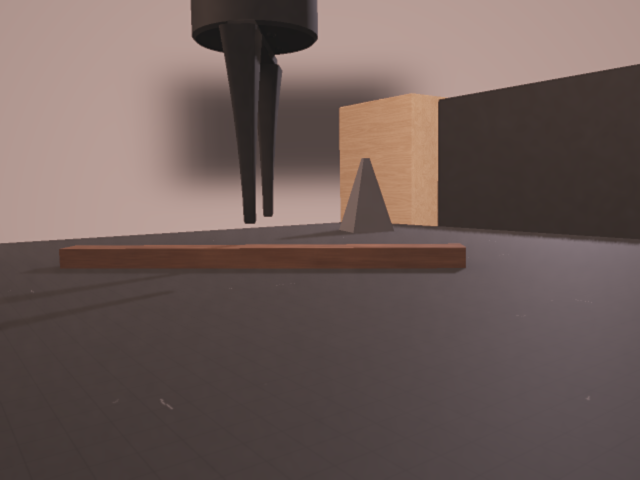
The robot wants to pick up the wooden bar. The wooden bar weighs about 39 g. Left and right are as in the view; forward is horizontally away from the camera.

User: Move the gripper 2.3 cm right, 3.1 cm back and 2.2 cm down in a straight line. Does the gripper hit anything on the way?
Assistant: Yes
